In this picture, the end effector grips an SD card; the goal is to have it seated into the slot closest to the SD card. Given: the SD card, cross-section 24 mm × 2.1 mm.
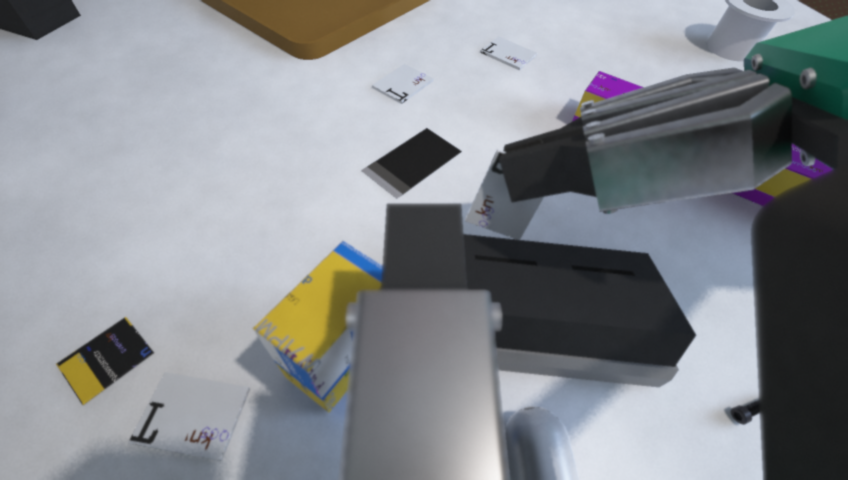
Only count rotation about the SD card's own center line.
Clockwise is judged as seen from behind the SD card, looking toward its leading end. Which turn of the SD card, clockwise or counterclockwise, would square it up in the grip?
Clockwise
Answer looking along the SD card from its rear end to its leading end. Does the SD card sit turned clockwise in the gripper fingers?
No
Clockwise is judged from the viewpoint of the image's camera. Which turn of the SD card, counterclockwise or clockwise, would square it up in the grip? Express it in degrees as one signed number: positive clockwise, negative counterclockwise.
10
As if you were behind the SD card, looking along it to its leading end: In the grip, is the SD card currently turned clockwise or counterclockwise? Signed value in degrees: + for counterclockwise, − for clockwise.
10
